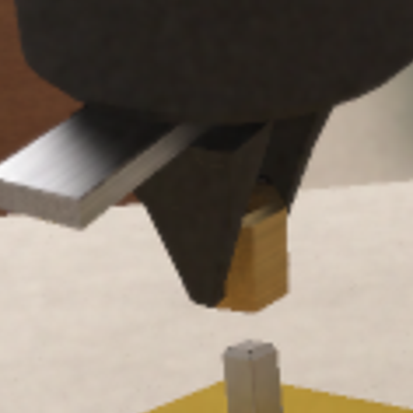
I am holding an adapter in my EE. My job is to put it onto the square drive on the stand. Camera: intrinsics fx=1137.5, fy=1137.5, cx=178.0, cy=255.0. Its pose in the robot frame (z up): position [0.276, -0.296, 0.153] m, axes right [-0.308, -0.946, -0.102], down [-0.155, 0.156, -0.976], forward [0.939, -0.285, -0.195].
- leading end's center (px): (243, 289)
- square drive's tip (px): (249, 344)
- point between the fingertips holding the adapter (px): (236, 272)
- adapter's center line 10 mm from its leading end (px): (242, 252)
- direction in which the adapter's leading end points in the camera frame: [0.06, 0.85, 0.53]
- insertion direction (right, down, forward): [0.10, 0.98, 0.19]
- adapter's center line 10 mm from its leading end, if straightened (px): (239, 246)
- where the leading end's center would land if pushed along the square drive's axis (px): (248, 344)
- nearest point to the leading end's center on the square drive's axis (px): (244, 289)

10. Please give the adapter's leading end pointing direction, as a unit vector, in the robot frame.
[0.35, -0.08, -0.93]

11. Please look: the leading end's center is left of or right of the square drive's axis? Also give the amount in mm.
0 mm

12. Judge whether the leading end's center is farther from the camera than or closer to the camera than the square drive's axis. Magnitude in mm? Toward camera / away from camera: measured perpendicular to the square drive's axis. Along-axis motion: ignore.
Hard to tell from this view: somewhere between 6 mm closer and 7 mm farther. I'd look again from closer, or from another side.

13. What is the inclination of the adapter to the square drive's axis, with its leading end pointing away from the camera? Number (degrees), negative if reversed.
21

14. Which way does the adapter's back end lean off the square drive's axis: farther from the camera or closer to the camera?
closer
